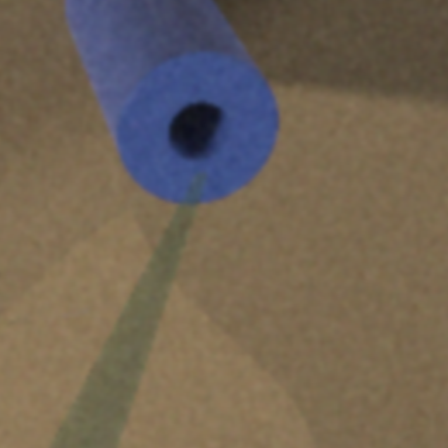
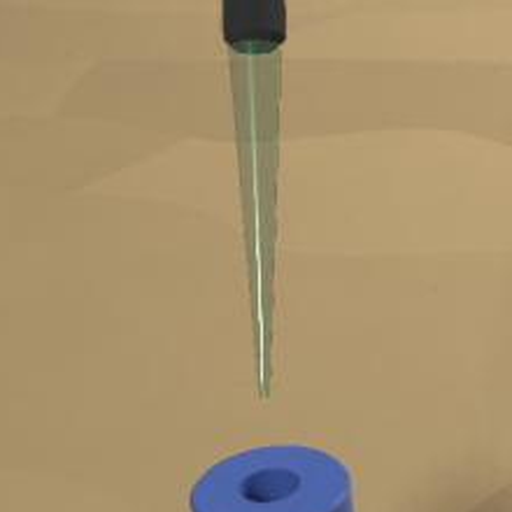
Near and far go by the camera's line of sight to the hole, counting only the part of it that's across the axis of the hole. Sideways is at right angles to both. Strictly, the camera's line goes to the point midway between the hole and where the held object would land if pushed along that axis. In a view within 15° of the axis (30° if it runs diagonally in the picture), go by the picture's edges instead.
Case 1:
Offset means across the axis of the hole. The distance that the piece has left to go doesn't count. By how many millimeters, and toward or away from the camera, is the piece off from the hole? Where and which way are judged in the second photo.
1.5 mm away from the camera.
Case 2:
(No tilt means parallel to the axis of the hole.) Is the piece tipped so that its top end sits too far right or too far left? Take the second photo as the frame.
right
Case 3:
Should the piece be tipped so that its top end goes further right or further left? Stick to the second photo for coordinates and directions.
left
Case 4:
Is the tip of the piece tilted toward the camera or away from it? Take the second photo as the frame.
toward
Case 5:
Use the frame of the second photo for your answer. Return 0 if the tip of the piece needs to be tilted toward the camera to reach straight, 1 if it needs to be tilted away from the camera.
1
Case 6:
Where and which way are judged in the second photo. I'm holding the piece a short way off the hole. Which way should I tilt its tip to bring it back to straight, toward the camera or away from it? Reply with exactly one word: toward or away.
away
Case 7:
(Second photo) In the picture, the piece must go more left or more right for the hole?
More left
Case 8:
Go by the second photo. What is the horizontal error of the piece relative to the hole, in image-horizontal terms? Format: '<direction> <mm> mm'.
right 0.7 mm
